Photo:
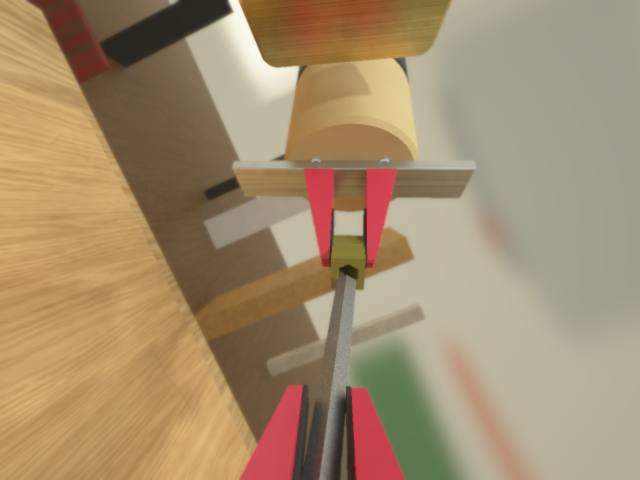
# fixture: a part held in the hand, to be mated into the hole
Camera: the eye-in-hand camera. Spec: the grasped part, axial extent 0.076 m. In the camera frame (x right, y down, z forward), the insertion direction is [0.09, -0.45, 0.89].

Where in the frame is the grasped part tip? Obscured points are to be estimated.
(346, 283)
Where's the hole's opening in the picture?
(347, 274)
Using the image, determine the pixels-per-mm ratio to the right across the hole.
2.4
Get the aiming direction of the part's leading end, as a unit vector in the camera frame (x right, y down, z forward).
[0.15, -0.45, 0.88]
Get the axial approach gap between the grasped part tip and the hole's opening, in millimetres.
6
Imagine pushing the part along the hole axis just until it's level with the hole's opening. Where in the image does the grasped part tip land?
(346, 275)
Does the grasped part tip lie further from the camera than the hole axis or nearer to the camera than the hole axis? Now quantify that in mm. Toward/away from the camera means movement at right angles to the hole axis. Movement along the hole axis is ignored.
1 mm further
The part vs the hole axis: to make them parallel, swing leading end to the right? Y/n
No
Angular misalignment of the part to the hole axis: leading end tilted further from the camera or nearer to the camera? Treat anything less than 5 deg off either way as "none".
none
